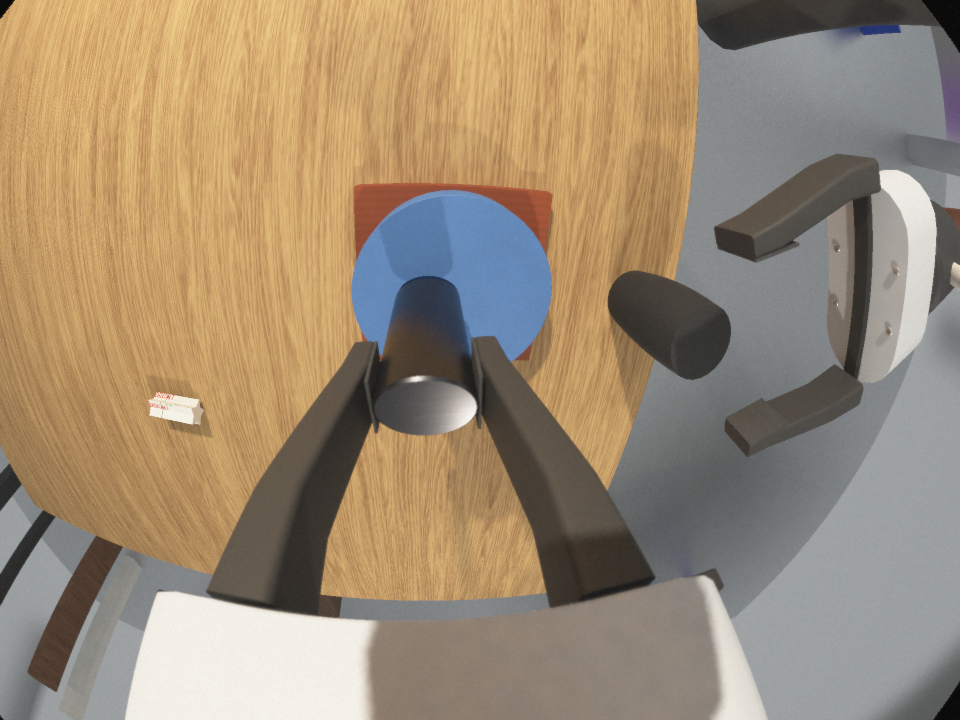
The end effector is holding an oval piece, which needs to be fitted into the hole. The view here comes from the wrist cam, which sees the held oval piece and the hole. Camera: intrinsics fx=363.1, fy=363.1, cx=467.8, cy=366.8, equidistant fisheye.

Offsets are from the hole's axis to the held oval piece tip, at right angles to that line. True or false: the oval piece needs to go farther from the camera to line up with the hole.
True
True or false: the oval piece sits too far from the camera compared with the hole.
False
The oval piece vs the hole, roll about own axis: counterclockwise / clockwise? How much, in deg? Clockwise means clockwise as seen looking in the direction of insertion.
3° counterclockwise
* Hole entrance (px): (428, 296)
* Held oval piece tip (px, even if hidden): (427, 299)
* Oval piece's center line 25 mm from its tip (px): (426, 317)
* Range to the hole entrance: 22.4 cm
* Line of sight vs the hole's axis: 22°
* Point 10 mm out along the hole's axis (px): (428, 302)
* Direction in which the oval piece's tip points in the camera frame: [-0.09, -0.54, 0.84]
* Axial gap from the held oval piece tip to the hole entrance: 18 mm
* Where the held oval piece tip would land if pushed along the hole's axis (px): (427, 288)
